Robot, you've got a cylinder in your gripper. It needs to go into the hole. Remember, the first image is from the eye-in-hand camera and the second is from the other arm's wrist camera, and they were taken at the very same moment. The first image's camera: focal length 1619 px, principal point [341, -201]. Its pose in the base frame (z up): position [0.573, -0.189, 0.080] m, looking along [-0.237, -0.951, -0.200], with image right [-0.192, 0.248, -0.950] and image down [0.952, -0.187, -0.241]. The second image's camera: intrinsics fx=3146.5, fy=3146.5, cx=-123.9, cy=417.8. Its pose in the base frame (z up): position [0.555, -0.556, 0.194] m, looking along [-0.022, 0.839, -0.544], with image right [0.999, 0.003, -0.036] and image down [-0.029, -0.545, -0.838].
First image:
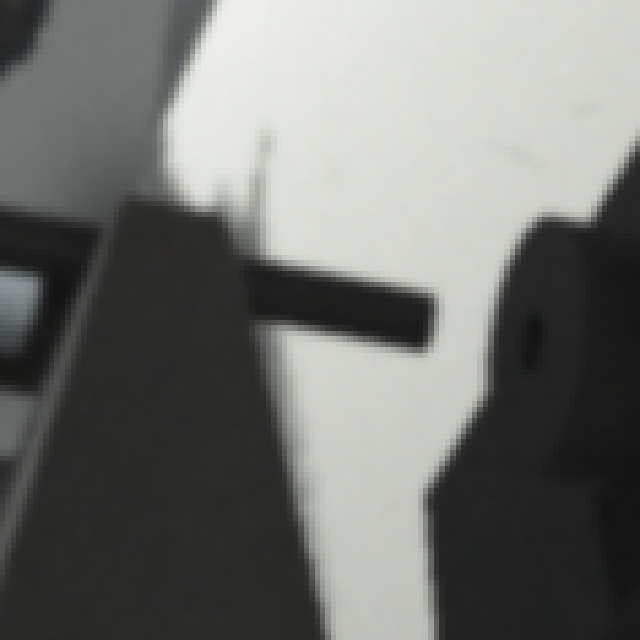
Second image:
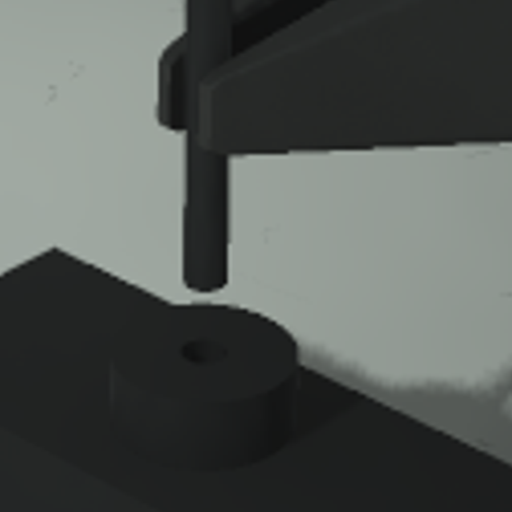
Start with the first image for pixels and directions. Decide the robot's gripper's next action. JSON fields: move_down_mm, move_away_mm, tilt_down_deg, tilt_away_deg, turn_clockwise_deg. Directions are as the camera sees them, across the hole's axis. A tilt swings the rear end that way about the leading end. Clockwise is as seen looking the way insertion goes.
{"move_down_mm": 0.0, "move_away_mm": 0.0, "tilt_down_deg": 1, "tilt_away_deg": 0, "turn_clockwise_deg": 0}
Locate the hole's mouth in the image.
[532, 342]
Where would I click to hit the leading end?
[427, 322]
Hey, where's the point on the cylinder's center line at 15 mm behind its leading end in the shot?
[219, 281]
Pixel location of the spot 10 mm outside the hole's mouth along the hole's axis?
[398, 317]
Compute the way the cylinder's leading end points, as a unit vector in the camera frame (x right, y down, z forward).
[0.95, 0.25, 0.19]
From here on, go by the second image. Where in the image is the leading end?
[205, 280]
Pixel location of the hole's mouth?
[203, 351]
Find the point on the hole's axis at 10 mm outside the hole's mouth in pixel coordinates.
[206, 261]
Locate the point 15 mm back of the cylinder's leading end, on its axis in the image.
[207, 139]
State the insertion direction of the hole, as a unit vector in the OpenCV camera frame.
[0.04, 0.84, 0.54]
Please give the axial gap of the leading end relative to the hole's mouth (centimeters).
0.8
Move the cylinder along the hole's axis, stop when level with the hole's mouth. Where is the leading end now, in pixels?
[203, 352]
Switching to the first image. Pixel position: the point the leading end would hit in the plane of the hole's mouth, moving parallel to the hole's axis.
[532, 342]
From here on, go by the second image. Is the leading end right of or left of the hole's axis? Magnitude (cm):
0.0 cm
